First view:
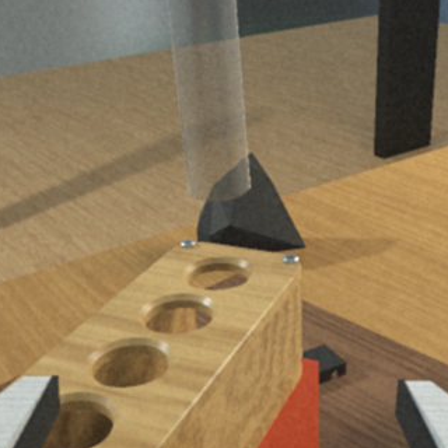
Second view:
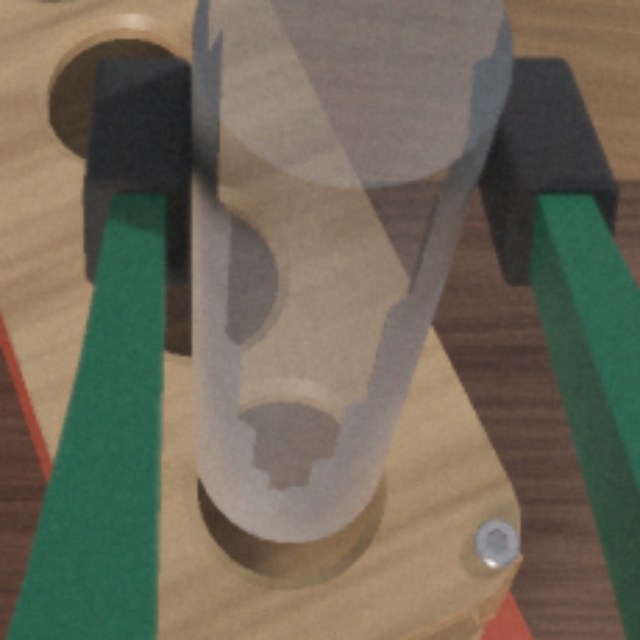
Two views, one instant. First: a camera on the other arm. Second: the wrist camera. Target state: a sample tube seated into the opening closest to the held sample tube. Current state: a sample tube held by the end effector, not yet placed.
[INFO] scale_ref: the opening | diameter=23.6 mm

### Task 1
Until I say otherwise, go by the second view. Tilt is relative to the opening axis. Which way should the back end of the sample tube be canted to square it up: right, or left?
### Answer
It should be canted left.

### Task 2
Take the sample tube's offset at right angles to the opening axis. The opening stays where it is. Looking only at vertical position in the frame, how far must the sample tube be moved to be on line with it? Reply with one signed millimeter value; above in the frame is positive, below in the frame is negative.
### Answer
+3.9 mm

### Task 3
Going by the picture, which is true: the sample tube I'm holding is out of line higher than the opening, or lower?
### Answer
lower

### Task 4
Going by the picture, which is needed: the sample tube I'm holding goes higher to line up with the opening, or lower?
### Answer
higher
